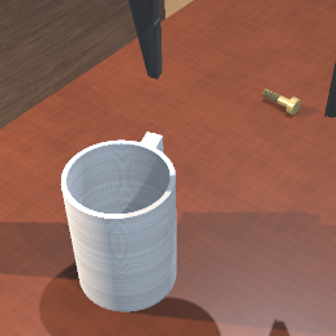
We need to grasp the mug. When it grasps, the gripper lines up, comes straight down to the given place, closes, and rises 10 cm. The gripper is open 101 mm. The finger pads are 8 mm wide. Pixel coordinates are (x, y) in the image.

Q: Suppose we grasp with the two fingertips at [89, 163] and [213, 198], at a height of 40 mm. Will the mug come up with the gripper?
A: Yes
